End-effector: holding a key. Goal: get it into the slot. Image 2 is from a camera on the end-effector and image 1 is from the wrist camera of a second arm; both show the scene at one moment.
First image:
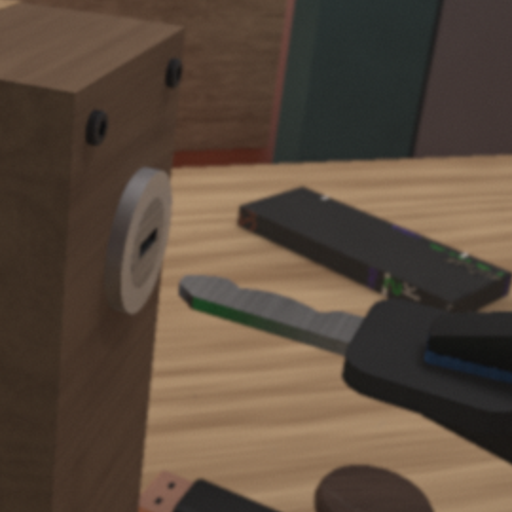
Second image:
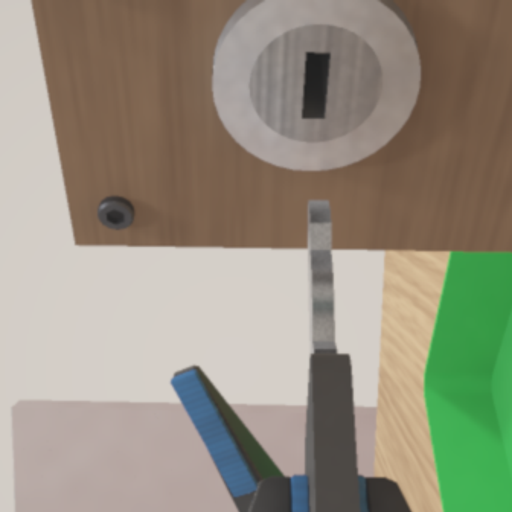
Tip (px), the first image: (181, 284)
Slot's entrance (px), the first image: (148, 242)
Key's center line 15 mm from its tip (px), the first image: (295, 318)
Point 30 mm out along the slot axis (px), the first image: (370, 294)
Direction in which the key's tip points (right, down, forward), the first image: [-0.87, -0.23, 0.44]
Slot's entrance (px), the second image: (315, 86)
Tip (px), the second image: (317, 207)
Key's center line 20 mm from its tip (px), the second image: (323, 375)
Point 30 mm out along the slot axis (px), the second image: (328, 308)
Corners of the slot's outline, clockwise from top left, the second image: (305, 51), (330, 52), (325, 118), (301, 118)
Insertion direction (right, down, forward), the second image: [0.03, -0.76, 0.65]
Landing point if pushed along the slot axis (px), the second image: (315, 160)
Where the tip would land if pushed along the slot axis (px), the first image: (125, 271)

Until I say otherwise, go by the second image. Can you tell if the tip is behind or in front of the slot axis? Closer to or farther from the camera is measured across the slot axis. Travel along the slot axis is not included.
Behind

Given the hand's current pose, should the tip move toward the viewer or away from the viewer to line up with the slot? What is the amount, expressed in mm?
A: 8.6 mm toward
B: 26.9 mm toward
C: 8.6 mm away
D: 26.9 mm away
A

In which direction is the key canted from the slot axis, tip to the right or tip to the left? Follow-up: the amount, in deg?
1 degree right

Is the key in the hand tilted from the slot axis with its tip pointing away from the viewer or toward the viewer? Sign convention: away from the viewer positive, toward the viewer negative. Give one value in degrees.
-6
